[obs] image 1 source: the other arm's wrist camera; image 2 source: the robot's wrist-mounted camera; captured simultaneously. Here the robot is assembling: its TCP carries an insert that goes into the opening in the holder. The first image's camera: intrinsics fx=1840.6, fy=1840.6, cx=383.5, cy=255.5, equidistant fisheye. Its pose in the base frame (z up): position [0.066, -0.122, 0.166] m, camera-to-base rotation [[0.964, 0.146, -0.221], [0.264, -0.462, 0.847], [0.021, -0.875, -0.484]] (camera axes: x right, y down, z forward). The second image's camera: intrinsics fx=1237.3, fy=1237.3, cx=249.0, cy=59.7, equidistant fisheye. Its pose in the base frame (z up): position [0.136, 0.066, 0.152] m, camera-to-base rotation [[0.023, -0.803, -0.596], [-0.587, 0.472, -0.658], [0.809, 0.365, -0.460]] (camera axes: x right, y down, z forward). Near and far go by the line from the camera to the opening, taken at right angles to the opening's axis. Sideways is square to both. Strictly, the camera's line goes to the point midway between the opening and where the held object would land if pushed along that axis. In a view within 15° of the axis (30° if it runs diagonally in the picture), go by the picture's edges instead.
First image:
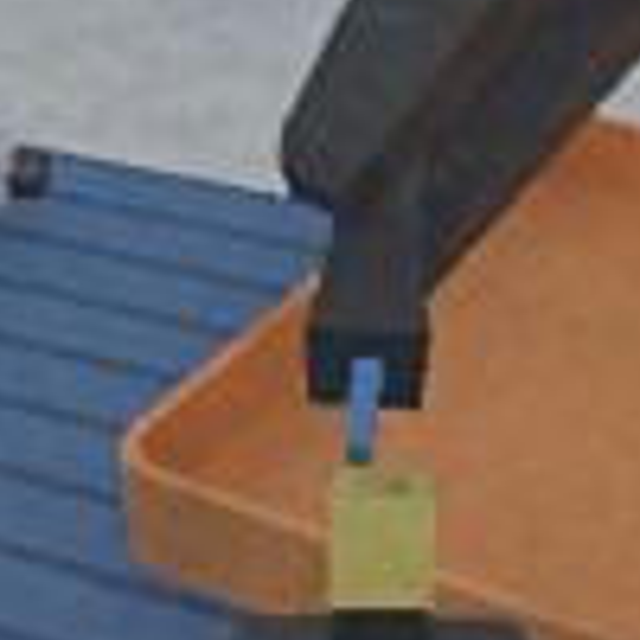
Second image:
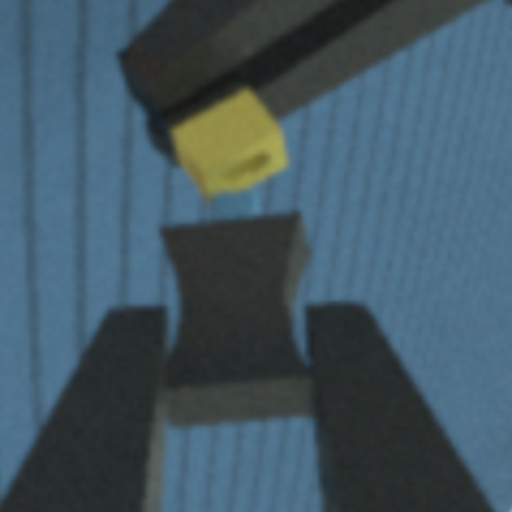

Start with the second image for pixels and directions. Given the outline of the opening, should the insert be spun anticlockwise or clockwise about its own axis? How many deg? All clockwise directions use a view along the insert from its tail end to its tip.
clockwise, 1 deg
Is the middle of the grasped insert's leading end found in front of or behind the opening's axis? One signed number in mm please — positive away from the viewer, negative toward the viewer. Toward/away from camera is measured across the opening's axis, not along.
0.9
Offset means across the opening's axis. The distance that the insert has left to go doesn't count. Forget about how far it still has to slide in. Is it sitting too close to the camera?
No
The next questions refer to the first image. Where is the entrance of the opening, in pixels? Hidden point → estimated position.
(382, 484)
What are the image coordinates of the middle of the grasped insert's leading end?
(359, 457)
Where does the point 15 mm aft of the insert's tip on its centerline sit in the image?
(373, 263)
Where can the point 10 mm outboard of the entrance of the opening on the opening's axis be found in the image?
(383, 341)
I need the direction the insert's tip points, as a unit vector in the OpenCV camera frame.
[-0.06, 0.91, -0.41]
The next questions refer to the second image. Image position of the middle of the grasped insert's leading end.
(234, 196)
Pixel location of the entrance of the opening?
(246, 169)
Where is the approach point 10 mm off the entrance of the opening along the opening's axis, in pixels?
(292, 228)
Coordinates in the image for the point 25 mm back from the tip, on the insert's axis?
(238, 385)
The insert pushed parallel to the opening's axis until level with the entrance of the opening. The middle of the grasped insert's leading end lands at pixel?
(228, 188)
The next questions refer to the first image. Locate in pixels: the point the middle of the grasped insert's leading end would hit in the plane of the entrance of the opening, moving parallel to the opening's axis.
(359, 476)
